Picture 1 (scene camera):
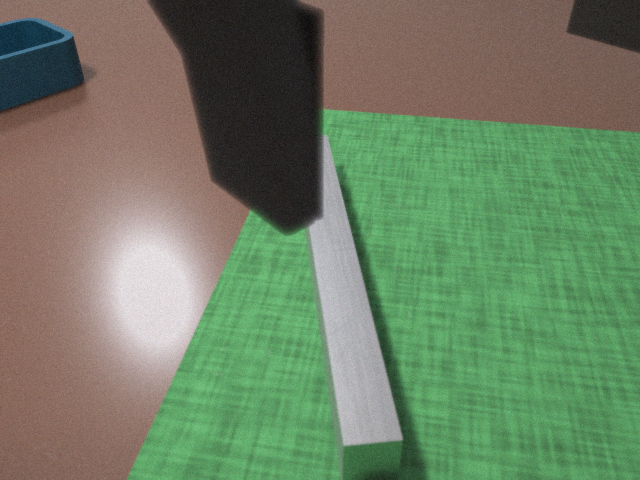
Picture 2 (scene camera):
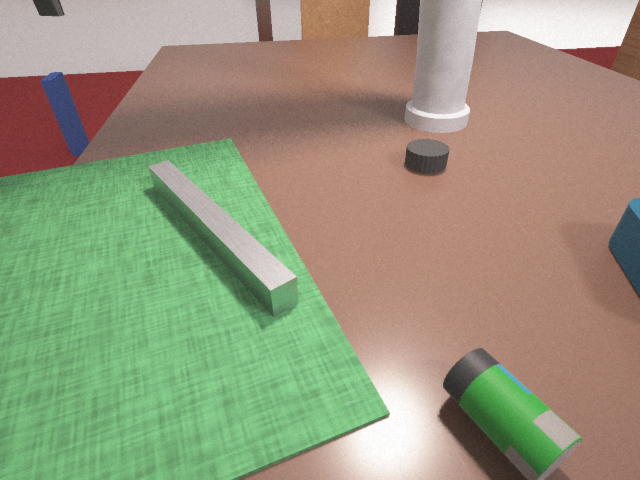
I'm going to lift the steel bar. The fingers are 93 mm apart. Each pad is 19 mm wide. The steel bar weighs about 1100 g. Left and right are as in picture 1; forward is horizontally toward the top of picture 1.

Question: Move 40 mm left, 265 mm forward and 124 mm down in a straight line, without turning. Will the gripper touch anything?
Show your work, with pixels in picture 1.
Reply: Path of the gripper's tip: [477, 100] to [304, 103]
Height above the table: 172 mm to 48 mm
Nothing is in the way.
Answer: No.
